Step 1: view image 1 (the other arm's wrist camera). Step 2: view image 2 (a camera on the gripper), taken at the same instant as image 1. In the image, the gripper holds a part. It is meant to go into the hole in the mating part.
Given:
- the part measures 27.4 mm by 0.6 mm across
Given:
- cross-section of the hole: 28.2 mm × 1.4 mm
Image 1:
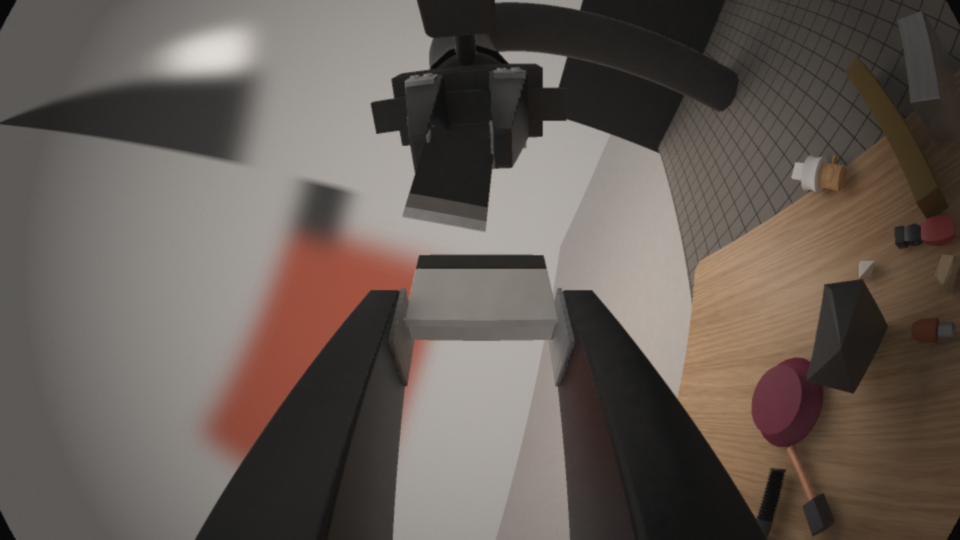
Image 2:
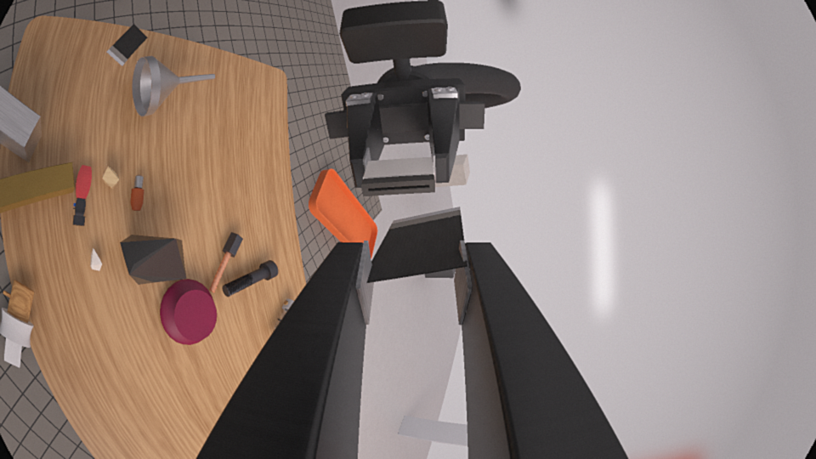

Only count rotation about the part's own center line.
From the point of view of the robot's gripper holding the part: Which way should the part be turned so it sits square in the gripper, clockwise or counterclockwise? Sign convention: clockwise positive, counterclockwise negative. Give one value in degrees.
15
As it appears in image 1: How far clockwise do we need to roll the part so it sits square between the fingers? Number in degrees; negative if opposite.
-15
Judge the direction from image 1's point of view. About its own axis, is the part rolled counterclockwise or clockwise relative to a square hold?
clockwise
